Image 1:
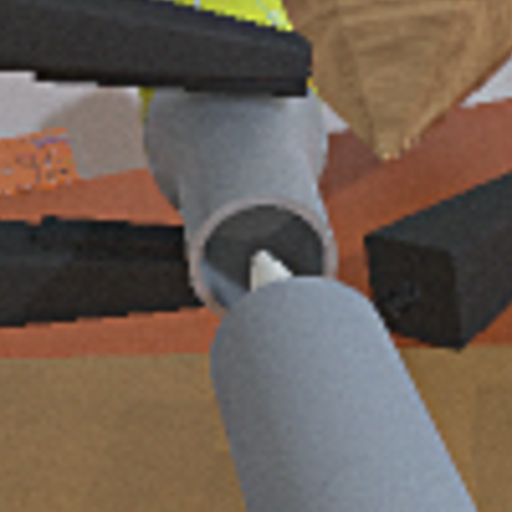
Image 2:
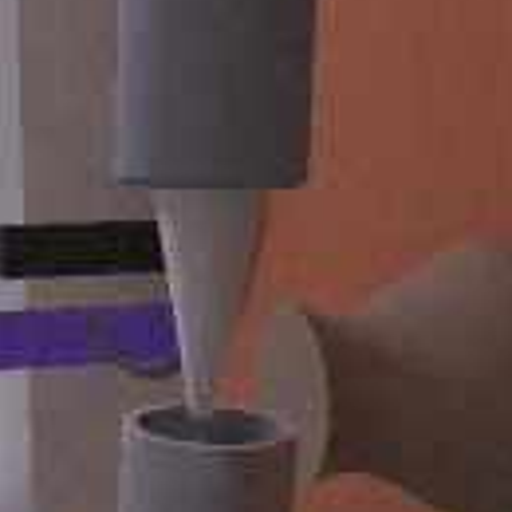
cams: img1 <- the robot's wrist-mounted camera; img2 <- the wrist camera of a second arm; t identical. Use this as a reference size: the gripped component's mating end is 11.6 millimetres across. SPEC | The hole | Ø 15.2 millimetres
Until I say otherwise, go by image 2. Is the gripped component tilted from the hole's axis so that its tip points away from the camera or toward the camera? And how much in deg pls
4° toward
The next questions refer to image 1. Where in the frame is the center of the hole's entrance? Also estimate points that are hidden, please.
(263, 262)
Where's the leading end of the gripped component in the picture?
(262, 260)
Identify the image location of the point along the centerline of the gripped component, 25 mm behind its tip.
(300, 360)
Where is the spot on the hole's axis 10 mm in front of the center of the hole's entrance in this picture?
(271, 299)
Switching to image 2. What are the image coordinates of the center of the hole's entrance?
(209, 424)
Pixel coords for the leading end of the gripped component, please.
(202, 415)
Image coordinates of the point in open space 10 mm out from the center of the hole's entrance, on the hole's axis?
(213, 330)
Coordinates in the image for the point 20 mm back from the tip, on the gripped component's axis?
(209, 221)
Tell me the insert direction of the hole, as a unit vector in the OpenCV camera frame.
[-0.01, 0.98, 0.18]
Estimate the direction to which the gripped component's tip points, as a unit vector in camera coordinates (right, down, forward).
[-0.01, 0.99, 0.12]
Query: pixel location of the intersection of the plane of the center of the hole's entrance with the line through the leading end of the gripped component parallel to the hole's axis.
(202, 424)
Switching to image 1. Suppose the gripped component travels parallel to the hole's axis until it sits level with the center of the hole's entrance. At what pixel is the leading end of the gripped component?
(261, 256)
